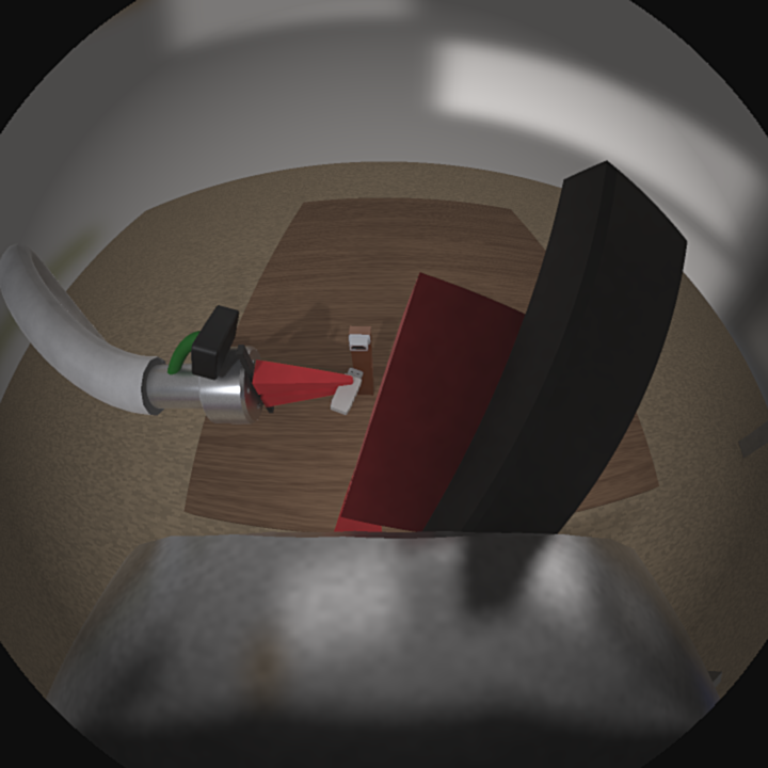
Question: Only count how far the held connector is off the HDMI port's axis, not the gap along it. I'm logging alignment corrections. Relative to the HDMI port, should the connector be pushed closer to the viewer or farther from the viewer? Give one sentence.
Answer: It should be pushed closer to the viewer.
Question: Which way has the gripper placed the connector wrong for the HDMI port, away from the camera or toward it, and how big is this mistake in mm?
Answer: Away from the camera, 5.1 mm.
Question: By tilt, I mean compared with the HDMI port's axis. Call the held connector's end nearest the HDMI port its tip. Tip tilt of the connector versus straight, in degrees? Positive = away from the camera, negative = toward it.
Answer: -5°
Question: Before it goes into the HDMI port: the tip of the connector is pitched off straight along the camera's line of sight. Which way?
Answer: Toward the lens
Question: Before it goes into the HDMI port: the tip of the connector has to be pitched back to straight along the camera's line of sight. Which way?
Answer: Away from the lens
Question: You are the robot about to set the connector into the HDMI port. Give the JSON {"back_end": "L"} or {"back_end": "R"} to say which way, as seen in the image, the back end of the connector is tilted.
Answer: {"back_end": "L"}
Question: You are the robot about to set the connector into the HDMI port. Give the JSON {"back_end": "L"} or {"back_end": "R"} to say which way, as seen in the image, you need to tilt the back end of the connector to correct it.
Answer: {"back_end": "R"}
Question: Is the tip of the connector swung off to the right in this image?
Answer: Yes.
